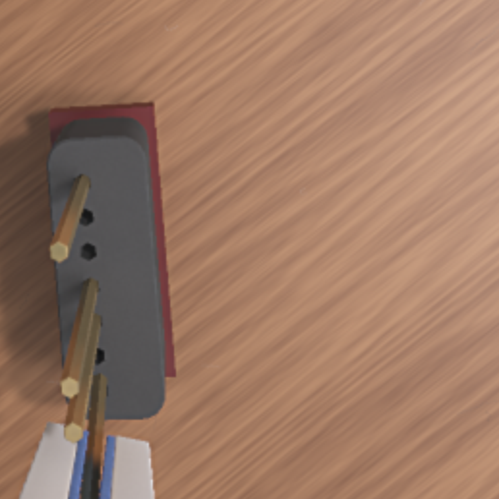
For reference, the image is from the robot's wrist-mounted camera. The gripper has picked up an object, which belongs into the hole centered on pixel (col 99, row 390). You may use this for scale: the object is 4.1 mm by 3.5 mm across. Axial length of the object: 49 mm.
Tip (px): (99, 380)
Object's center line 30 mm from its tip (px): (92, 464)
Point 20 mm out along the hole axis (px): (91, 442)
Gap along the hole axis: 5.8 mm
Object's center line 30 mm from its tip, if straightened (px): (87, 464)
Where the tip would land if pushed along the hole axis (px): (101, 367)
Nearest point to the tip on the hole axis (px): (97, 404)

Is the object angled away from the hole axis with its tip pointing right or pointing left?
Left

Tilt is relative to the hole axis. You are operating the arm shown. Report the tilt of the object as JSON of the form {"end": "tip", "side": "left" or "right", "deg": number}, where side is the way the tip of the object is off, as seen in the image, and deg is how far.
{"end": "tip", "side": "left", "deg": 2}

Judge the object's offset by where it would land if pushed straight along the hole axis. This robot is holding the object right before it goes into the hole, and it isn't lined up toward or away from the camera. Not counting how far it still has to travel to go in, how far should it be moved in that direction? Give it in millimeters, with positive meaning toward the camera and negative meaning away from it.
-6.0 mm

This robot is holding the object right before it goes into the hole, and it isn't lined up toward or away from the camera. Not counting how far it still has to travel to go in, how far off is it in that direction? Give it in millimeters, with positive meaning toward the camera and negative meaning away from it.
+6.0 mm

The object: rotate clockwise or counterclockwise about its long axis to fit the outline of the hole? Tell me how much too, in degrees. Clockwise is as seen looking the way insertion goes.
Hard to tell from this view: probably between 2° counterclockwise and 30° counterclockwise. A closer look or another angle would help.
